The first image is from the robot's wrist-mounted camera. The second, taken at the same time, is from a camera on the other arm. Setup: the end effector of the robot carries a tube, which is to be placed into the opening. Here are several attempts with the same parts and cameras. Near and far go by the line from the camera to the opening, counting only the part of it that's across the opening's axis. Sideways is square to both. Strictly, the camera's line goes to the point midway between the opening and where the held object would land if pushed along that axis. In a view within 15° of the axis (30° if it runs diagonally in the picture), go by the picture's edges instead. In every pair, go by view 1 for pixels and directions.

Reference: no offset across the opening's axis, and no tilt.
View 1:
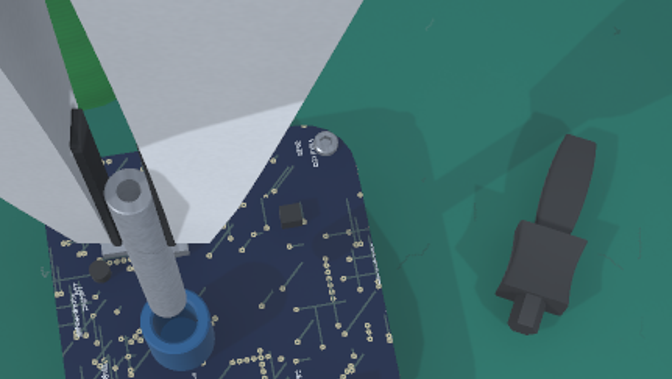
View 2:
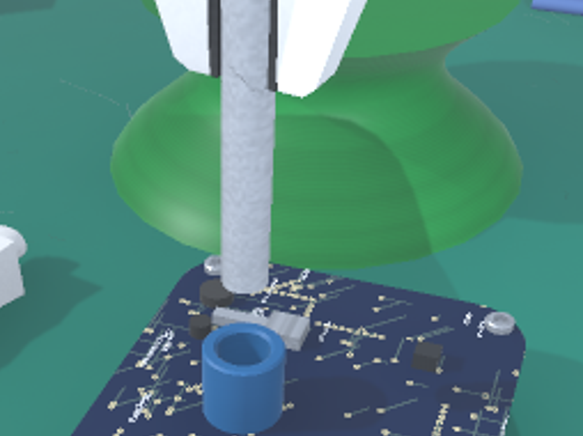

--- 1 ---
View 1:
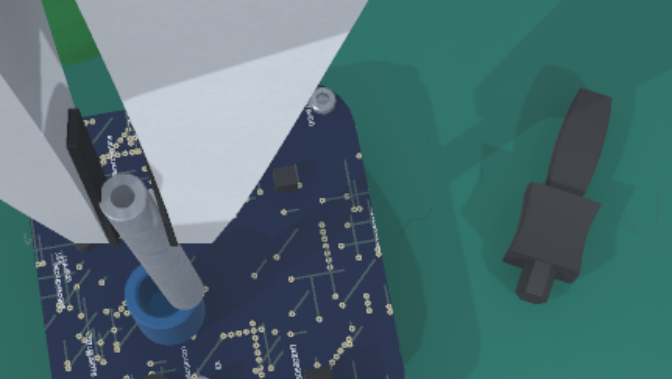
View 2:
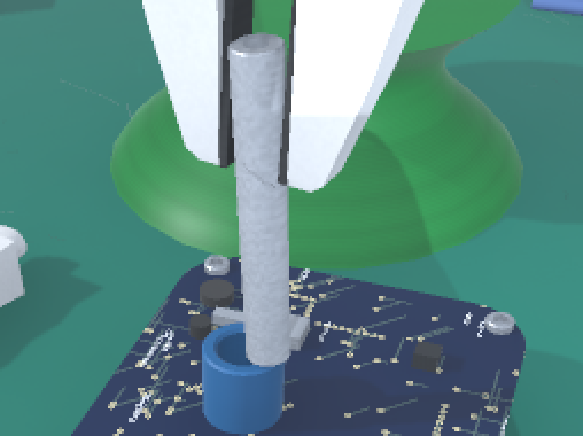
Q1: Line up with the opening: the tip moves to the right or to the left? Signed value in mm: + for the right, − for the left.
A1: -4.0
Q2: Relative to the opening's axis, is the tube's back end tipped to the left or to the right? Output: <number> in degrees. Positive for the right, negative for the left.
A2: -4
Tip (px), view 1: [185, 291]
